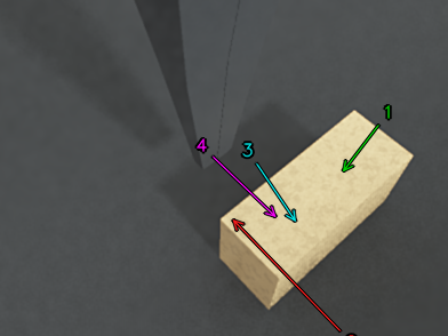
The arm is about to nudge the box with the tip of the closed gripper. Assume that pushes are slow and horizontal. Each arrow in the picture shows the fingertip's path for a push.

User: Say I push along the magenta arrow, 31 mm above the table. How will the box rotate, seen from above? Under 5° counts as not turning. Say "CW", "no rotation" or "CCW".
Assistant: CCW
